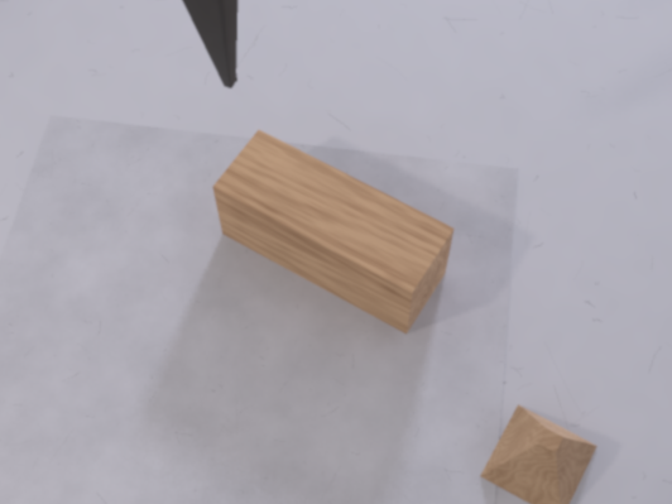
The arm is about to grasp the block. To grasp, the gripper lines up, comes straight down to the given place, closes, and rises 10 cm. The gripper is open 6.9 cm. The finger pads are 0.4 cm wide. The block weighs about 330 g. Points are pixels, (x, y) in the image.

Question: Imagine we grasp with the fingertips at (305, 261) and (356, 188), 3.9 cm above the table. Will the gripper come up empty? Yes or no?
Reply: No
